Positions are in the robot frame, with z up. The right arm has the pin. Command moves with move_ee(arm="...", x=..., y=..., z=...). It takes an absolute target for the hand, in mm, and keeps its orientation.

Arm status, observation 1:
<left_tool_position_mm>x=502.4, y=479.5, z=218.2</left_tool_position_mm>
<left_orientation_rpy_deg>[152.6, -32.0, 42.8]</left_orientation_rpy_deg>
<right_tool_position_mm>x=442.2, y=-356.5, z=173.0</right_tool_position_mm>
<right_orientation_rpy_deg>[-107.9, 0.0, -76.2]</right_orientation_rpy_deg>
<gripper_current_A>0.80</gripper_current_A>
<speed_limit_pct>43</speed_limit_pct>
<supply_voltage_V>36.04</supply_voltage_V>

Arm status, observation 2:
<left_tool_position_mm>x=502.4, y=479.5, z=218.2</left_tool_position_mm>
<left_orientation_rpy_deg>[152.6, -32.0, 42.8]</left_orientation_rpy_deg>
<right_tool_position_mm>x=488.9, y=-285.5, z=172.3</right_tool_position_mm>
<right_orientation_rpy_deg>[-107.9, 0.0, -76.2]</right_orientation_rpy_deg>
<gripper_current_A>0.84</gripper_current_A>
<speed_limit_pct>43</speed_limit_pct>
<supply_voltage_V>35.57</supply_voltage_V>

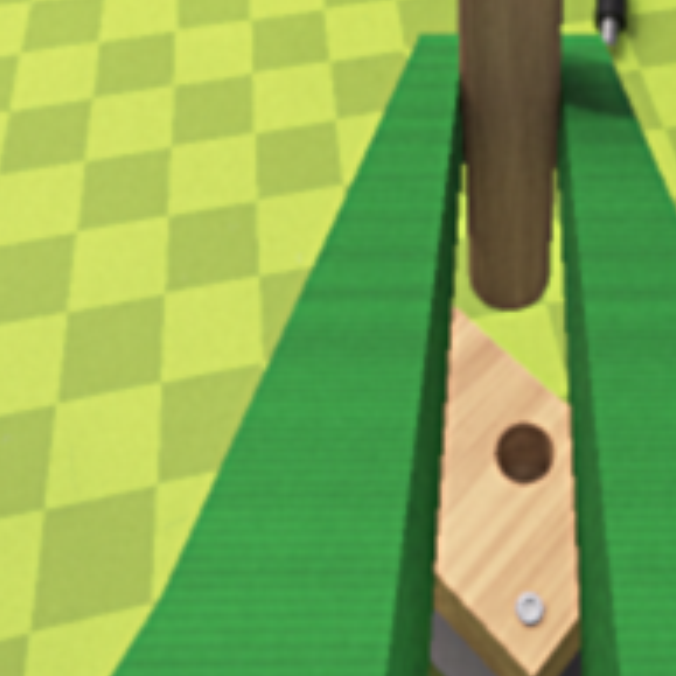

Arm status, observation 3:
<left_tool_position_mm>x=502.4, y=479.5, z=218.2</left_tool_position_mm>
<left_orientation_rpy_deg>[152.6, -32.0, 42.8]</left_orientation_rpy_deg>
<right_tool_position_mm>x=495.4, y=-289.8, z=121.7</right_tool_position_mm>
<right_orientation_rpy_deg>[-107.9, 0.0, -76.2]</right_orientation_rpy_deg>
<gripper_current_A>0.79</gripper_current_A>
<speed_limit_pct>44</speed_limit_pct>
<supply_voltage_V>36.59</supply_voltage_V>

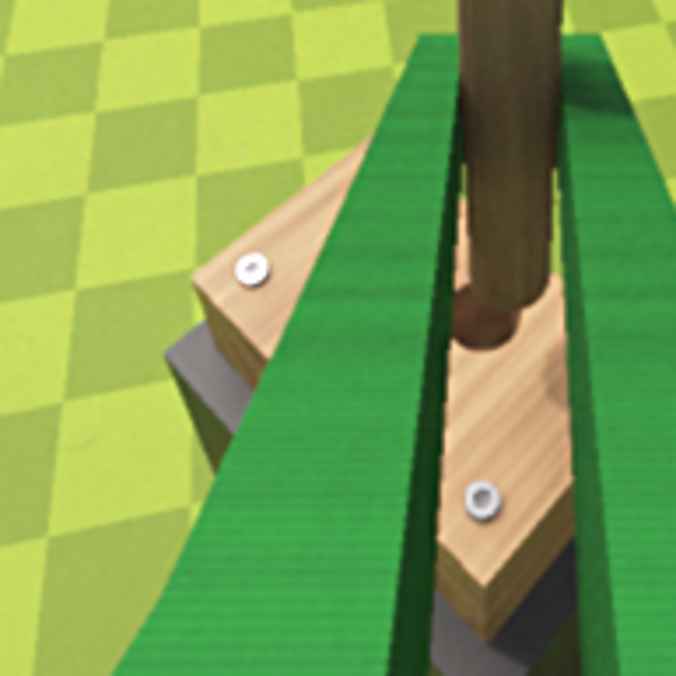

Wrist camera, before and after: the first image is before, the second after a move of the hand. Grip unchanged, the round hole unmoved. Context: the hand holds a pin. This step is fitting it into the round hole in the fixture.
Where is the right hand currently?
x=495.4, y=-289.8, z=121.7

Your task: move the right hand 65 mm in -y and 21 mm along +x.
move_ee(arm="right", x=516.4, y=-354.8, z=121.7)
